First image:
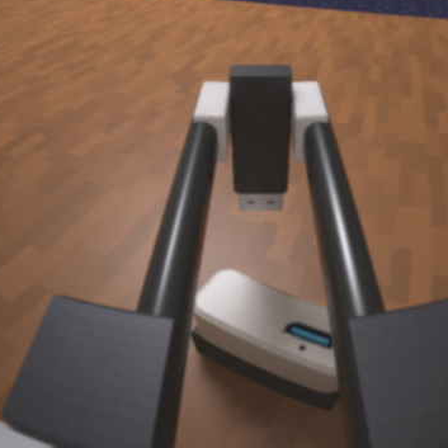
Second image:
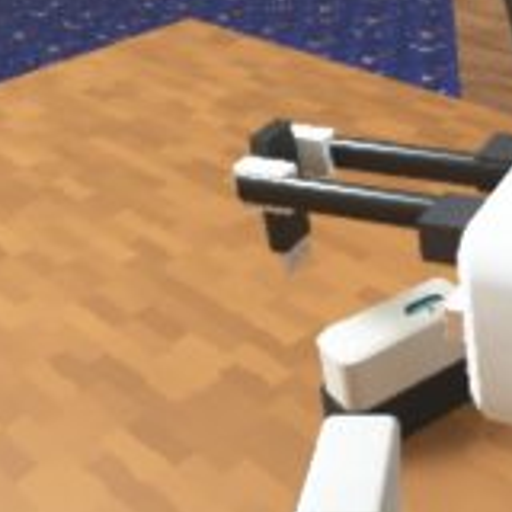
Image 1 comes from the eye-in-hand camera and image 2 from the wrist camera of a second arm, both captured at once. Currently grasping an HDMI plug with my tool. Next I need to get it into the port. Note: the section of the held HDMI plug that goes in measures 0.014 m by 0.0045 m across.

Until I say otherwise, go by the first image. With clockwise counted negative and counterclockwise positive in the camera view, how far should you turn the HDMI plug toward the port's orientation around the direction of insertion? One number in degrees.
-30°
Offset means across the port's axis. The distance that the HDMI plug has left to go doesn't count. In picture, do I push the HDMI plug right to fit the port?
Yes
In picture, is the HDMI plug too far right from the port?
No
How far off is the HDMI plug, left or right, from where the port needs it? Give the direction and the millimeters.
18 mm left
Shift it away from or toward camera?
Toward
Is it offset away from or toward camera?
Away
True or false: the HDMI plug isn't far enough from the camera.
False
